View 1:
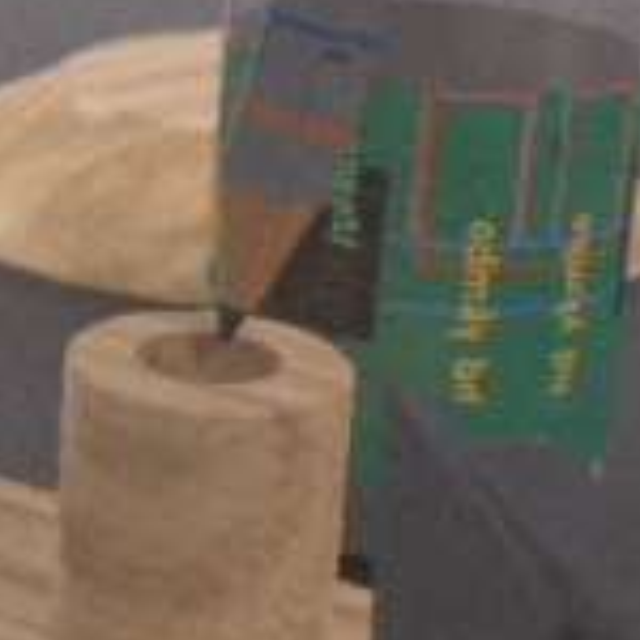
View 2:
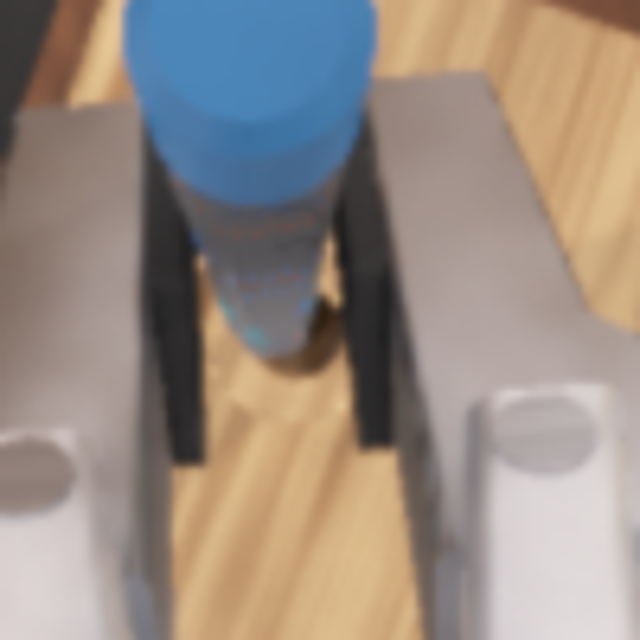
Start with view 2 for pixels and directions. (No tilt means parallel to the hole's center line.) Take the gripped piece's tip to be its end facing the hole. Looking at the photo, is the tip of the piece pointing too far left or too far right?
It's pointing too far right.
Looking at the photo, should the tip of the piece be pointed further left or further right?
It should be pointed further left.
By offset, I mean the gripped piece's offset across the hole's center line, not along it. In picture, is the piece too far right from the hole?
No
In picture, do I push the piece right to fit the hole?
Yes
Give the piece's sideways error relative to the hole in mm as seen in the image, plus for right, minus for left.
-3 mm
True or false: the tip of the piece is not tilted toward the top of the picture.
True
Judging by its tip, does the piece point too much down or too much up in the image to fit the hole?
down
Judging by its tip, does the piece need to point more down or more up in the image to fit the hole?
up
